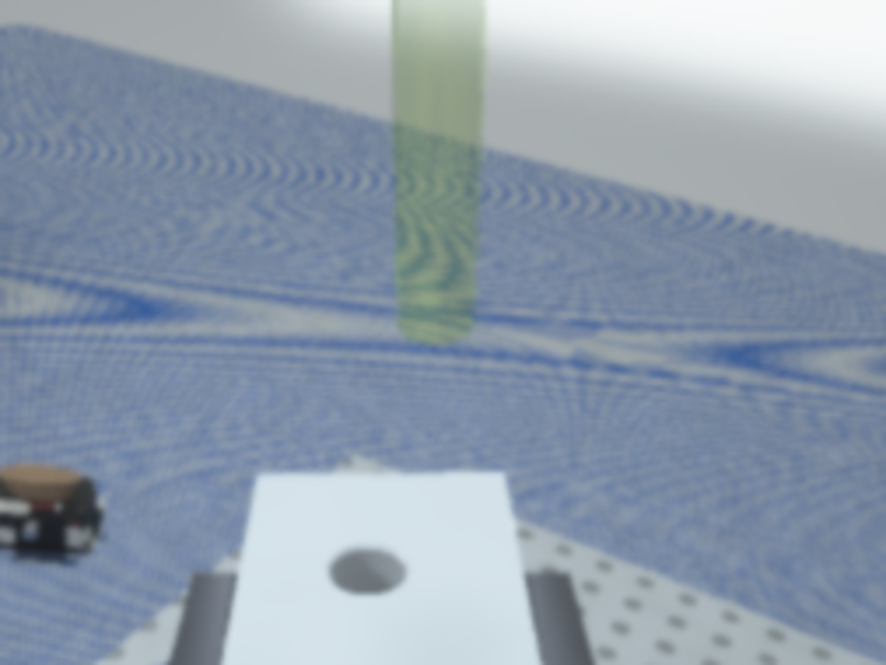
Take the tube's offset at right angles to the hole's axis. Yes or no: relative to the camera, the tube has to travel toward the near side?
Yes
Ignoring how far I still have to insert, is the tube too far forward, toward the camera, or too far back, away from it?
It's too far back.
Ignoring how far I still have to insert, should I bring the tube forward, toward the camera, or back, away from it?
I should bring it forward.
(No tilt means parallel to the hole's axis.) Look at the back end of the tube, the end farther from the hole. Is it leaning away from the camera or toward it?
Toward it
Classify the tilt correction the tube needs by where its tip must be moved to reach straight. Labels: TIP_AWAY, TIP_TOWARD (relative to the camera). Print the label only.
TIP_TOWARD
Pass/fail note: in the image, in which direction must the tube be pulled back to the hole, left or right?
Left
